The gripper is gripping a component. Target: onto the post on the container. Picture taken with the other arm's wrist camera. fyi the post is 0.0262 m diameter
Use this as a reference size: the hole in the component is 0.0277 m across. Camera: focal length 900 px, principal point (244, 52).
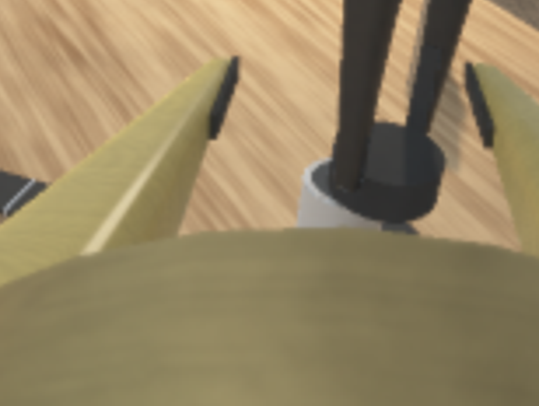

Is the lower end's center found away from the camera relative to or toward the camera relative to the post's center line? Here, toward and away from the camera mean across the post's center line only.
Toward
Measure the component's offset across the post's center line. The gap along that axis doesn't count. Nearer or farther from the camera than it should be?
nearer
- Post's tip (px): (346, 180)
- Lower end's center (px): (381, 188)
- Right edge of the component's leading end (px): (436, 200)
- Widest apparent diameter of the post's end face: 83 px
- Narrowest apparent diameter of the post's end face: 48 px
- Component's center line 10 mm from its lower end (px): (387, 160)
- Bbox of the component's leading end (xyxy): [327, 157, 436, 223]
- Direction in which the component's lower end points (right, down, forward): [-0.09, 0.88, 0.47]
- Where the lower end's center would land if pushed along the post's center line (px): (379, 200)
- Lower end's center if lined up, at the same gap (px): (348, 169)
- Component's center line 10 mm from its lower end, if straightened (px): (387, 160)
